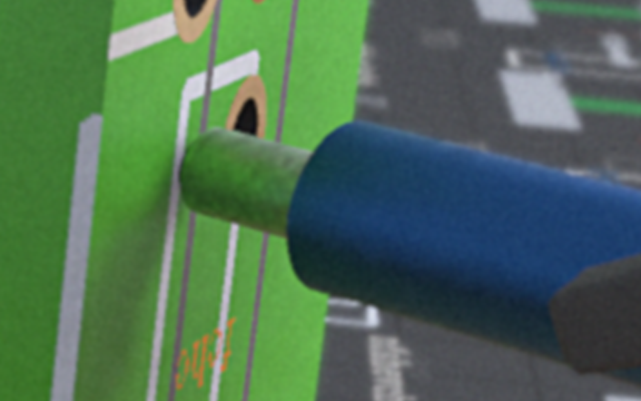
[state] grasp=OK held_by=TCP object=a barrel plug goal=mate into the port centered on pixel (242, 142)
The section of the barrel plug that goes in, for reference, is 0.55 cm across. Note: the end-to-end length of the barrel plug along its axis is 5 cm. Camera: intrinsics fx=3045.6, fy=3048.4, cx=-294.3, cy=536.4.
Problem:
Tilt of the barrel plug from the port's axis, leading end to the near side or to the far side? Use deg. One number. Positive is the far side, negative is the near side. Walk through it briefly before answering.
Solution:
If it were straight, the barrel plug would be seen about 72° from end-on
It's seen about 54° from end-on
Its tail end leans 72 - 54 = 18° to the near side, so its leading end points to the far side
So: 18
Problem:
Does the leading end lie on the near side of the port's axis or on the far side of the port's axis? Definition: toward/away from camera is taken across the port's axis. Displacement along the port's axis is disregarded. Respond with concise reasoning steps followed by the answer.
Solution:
Leading end at (197, 167), port at (242, 142)
Gap along the axis ≈ 0.8 mm
Pushed straight in, it lands at (186, 165)
Its miss has a component of 51.1 px to the near side
Scale that way ≈ 4.72 px/mm
Offset = 51.1 / 4.72 = 10.8 mm
So: near side
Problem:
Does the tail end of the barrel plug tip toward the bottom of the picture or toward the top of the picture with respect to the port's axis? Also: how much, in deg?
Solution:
down, 4 deg
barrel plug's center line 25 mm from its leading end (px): (540, 261)
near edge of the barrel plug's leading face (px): (179, 164)
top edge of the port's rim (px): (251, 96)
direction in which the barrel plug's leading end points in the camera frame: [-0.67, -0.30, 0.68]
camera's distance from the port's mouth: 20.5 cm
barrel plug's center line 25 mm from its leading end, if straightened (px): (598, 235)
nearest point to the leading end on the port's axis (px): (253, 144)
